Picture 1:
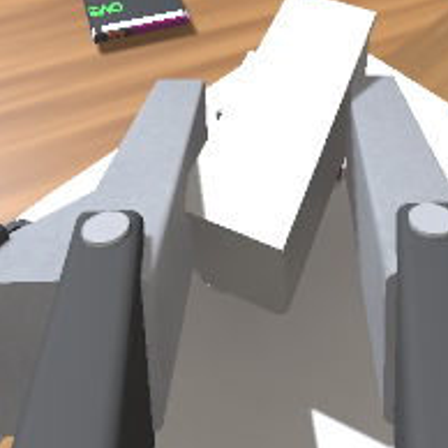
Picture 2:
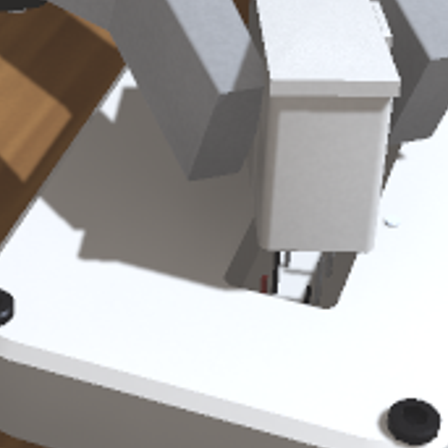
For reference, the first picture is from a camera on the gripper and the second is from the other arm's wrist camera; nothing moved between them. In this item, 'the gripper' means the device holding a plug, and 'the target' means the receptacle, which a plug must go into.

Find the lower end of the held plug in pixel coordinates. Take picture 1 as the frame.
(289, 180)
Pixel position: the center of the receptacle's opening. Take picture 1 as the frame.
(277, 185)
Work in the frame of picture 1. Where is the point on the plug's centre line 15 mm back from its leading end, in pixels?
(288, 130)
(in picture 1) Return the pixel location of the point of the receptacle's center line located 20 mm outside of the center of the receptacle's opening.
(286, 102)
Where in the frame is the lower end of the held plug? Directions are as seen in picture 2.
(302, 179)
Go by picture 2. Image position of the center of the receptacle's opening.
(318, 205)
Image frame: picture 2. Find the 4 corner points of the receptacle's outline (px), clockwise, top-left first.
(304, 115), (405, 136), (334, 311), (220, 283)
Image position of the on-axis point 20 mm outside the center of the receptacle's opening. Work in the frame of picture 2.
(330, 85)
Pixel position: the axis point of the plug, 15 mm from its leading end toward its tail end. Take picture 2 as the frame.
(311, 78)
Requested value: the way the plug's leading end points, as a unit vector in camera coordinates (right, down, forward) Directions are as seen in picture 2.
[-0.01, 0.85, 0.52]
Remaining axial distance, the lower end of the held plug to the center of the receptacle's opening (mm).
4 mm
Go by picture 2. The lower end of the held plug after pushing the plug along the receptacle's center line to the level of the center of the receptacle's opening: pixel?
(300, 200)
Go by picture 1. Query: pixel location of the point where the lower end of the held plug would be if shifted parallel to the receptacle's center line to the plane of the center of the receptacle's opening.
(287, 195)
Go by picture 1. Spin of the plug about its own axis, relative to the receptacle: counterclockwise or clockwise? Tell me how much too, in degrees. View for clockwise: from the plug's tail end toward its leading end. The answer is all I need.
21° counterclockwise
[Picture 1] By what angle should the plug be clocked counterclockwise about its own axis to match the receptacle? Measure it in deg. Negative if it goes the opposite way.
-21
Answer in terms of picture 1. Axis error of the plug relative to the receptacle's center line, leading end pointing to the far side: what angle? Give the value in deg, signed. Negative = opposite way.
+9
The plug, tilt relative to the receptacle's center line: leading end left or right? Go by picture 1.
Right
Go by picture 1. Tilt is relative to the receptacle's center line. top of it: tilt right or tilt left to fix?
right
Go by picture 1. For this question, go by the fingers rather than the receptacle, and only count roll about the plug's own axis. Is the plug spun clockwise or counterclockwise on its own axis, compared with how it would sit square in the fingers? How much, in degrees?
23° clockwise
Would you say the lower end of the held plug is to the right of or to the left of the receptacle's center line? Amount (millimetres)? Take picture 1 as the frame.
2 mm right
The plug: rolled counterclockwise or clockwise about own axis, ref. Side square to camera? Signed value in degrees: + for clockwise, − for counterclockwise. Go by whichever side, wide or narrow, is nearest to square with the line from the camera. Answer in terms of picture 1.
+23
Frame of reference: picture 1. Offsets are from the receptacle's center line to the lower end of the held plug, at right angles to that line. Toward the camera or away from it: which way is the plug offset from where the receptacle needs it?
Toward
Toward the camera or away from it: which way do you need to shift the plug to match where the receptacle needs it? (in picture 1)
Away
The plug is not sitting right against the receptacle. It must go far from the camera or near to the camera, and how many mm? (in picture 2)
Near to the camera, by 1 mm.
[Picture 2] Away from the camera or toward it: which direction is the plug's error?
Away from the camera.
